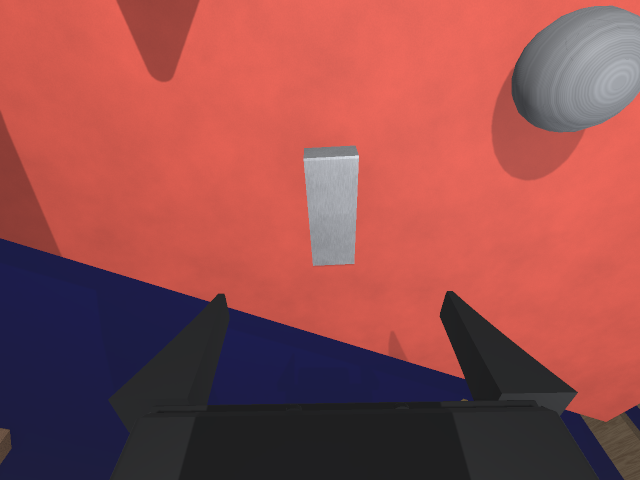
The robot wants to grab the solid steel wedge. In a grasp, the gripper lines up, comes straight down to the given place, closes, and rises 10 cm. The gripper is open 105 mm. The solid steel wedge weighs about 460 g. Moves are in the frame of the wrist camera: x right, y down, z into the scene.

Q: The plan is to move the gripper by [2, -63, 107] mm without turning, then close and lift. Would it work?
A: Yes
